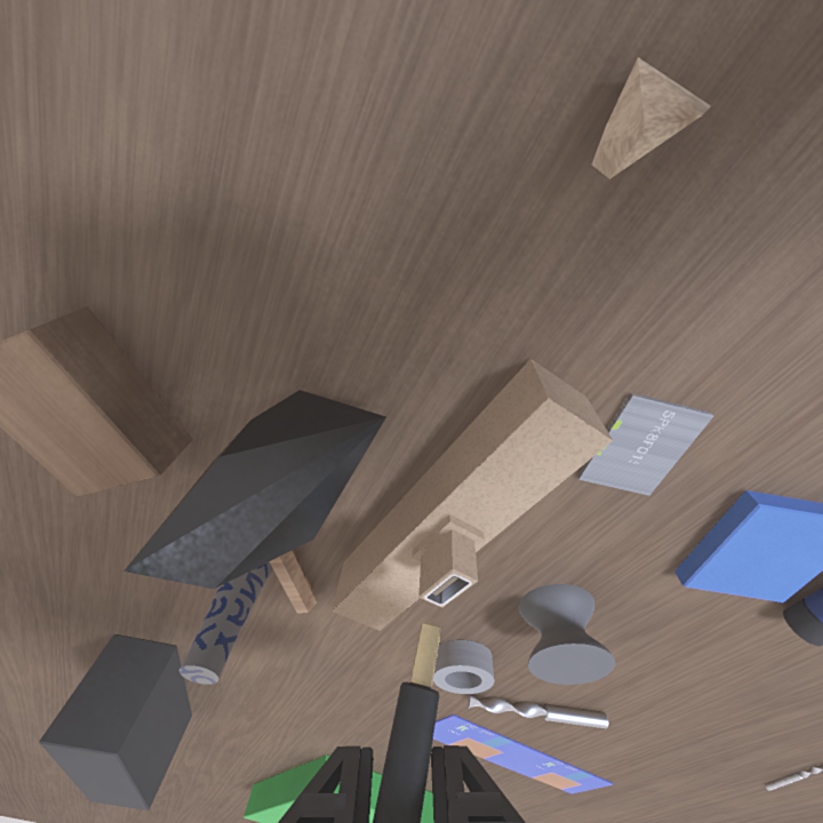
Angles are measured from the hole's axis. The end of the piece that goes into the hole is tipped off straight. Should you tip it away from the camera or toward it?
away
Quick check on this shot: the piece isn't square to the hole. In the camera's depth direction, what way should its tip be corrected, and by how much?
Away from the camera, 15°
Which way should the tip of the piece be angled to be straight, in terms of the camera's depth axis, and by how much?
Away from the camera, 15°
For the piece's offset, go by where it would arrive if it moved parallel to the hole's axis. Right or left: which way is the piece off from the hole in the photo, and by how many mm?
Left, 4.0 mm
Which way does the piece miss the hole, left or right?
left
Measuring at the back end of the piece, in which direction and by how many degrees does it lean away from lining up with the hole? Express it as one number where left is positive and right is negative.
+10°
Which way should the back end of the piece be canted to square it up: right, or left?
It should be canted right.
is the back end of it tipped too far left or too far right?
left
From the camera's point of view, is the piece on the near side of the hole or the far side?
The far side.
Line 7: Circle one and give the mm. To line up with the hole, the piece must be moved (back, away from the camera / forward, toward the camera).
Forward, toward the camera, 1.6 mm
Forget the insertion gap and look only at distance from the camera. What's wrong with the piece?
Too far from the camera.
